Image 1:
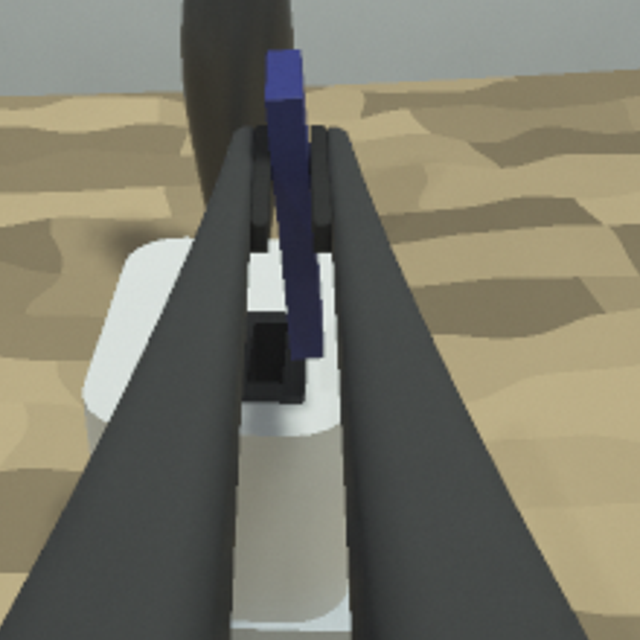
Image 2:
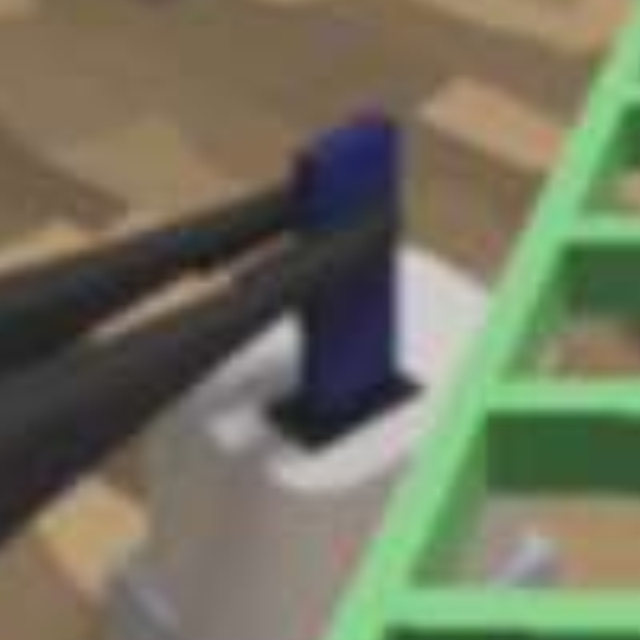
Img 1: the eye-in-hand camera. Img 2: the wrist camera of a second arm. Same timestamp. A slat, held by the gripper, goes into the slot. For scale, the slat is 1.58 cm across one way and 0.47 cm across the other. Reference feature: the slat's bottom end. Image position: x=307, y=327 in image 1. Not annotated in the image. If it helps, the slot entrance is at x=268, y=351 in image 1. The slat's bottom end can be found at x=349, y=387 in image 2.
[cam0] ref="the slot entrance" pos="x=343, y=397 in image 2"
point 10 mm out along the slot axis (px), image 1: x=267, y=298
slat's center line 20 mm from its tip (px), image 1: x=296, y=212
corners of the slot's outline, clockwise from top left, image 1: x=254, y=322, x=288, y=323, x=282, y=383, x=246, y=382
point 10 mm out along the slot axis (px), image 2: x=348, y=343
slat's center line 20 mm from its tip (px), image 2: x=347, y=270
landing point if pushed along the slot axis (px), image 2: x=345, y=434
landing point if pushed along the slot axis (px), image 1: x=307, y=373
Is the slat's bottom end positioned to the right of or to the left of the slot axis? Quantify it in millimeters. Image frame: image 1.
6.0 mm right
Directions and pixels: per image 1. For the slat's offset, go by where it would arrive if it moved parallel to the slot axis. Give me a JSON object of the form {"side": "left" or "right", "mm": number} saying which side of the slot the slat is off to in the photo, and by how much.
{"side": "right", "mm": 6.0}
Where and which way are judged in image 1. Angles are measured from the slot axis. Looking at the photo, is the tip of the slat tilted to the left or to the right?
To the right.
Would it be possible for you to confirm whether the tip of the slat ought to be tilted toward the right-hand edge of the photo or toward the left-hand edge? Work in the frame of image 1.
It ought to be tilted toward the left-hand edge.
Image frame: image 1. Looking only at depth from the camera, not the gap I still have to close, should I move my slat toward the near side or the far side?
Toward the far side.
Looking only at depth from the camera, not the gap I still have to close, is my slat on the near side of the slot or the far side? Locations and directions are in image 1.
It's on the near side.
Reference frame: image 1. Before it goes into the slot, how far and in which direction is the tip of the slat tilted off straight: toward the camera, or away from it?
3° away from the camera
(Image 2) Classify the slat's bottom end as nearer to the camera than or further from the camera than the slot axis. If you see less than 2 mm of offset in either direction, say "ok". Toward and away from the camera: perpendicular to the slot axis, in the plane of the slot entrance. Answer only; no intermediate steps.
nearer
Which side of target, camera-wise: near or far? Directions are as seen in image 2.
Near.
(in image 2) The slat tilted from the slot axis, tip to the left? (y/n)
no
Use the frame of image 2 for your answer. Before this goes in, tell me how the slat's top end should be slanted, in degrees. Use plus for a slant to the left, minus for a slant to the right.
-5°
